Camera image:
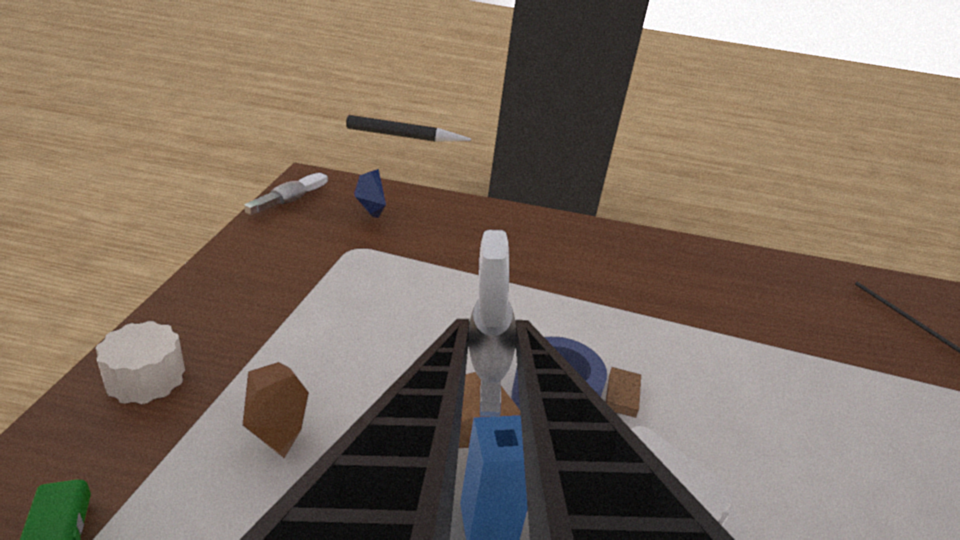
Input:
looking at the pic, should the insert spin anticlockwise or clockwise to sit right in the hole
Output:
anticlockwise
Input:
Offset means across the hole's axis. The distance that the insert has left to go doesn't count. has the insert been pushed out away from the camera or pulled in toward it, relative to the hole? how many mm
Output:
pulled in toward the camera, 2 mm
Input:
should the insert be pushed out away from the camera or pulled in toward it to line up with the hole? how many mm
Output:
pushed out away from the camera, 2 mm
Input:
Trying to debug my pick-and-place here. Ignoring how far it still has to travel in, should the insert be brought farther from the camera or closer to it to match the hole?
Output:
Farther
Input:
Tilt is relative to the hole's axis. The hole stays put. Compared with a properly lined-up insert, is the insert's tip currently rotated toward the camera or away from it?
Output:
The tip is rotated 17° away from the camera.
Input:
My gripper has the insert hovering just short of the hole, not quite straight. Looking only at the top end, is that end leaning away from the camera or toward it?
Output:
Toward the camera.
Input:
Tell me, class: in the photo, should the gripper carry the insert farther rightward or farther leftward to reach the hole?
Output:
It should carry it farther rightward.
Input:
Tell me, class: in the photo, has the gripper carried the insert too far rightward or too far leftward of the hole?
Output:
It has carried it too far leftward.
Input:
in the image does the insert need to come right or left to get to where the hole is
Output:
right
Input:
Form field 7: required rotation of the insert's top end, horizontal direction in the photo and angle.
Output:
Right, 4°
